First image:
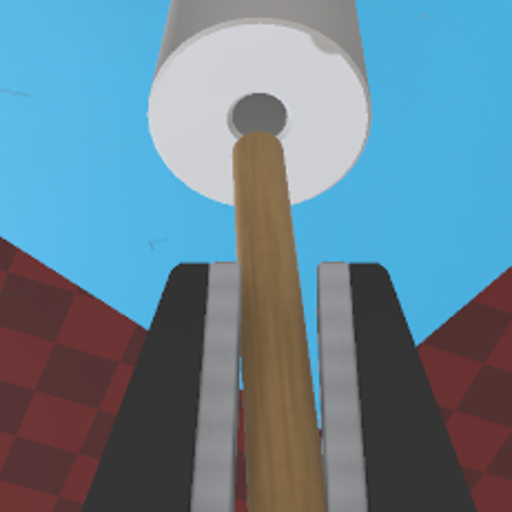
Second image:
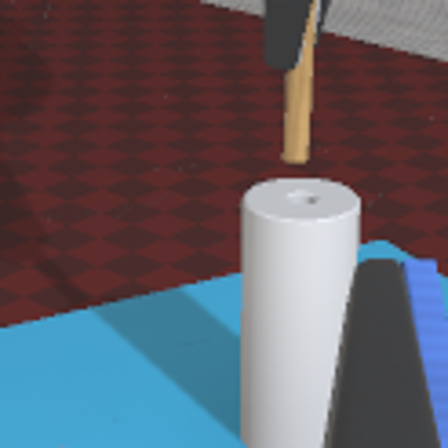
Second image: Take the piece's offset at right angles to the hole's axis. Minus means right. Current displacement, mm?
1.2 mm
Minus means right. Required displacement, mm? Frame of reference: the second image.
-1.2 mm
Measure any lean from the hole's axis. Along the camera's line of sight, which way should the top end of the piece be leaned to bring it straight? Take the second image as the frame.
Toward the camera
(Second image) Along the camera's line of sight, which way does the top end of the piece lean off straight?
Away from the camera
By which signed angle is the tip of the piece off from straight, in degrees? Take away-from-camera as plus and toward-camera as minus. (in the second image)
-4°
